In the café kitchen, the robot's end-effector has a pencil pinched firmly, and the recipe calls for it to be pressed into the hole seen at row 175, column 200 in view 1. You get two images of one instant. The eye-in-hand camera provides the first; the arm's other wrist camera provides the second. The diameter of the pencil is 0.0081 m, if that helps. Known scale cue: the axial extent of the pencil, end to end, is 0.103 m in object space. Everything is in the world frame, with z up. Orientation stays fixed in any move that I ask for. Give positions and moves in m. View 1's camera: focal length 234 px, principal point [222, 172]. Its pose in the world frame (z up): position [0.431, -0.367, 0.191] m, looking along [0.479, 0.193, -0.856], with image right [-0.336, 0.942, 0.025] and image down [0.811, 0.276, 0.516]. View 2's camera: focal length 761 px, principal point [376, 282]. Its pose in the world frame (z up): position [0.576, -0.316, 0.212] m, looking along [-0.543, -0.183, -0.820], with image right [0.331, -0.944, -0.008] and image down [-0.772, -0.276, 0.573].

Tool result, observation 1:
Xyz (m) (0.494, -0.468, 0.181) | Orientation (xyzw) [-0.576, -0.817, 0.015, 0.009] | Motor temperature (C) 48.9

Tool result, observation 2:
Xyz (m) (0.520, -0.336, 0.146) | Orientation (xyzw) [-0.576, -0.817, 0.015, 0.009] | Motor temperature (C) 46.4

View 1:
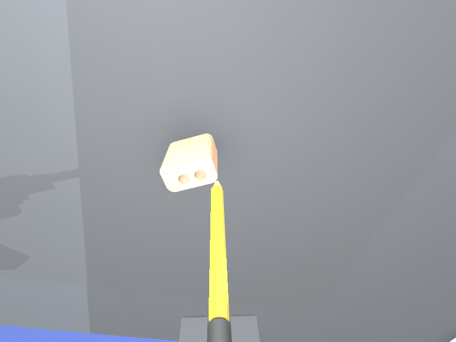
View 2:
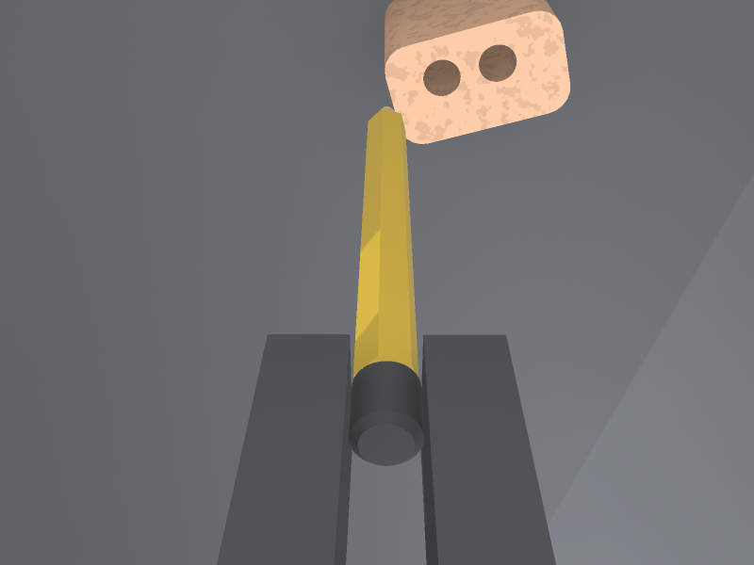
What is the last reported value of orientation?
[-0.576, -0.817, 0.015, 0.009]
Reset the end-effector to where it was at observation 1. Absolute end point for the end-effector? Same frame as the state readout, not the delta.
(0.494, -0.468, 0.181)
